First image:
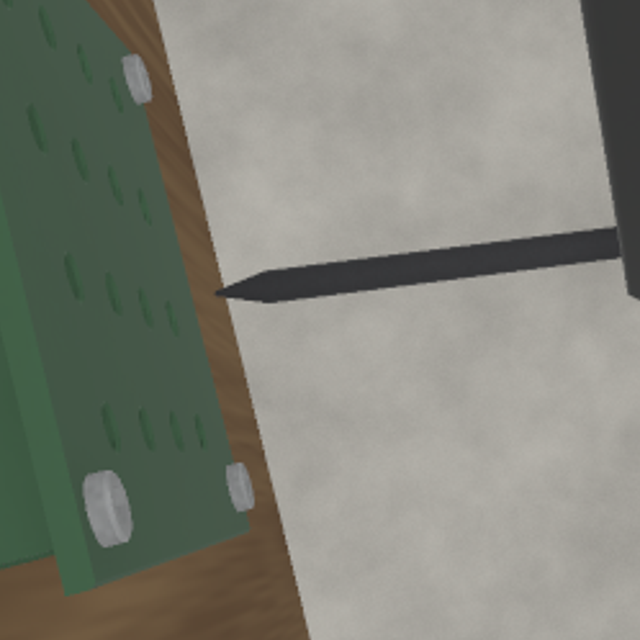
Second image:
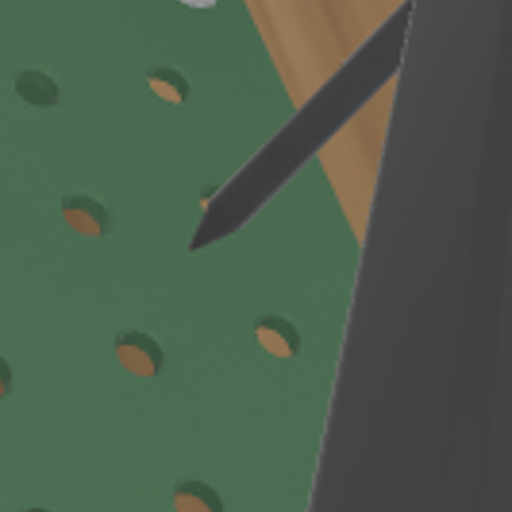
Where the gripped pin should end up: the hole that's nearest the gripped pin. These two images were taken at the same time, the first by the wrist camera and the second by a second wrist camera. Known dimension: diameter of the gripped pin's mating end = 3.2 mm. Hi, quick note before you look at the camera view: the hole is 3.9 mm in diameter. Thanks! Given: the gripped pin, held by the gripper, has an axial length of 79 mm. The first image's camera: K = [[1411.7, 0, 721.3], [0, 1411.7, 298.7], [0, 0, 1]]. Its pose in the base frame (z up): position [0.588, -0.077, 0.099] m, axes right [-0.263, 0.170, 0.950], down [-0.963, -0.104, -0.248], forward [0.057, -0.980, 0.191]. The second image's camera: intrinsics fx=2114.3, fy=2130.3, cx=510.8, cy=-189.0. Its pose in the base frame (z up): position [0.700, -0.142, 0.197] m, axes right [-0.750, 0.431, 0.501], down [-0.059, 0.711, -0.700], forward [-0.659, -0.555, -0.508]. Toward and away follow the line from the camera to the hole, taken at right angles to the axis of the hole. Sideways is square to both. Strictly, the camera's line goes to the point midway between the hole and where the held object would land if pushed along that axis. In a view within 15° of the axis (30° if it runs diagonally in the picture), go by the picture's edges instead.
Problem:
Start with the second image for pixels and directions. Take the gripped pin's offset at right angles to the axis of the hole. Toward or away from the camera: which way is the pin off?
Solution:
Away from the camera

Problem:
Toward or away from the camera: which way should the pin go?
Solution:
Toward the camera

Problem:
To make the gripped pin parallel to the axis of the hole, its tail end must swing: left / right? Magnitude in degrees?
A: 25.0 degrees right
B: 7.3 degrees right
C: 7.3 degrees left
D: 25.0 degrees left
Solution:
C

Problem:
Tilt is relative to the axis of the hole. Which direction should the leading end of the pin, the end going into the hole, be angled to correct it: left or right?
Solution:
right
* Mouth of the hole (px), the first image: [113, 294]
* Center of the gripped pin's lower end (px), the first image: [215, 293]
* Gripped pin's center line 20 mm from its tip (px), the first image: [424, 267]
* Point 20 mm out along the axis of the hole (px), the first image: [328, 242]
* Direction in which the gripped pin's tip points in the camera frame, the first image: [-0.98, 0.13, -0.12]
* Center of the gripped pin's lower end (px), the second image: [191, 248]
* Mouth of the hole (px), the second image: [142, 351]
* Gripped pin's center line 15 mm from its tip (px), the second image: [302, 136]
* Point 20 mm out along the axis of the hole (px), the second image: [255, 193]
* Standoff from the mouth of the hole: 8 mm
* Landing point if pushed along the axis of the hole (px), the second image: [146, 311]
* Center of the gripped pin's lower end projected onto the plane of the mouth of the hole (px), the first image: [126, 315]

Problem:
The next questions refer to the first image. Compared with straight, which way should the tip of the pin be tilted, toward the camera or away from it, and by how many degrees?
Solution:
Toward the camera, 4.6°

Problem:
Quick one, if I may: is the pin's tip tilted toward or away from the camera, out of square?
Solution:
Away
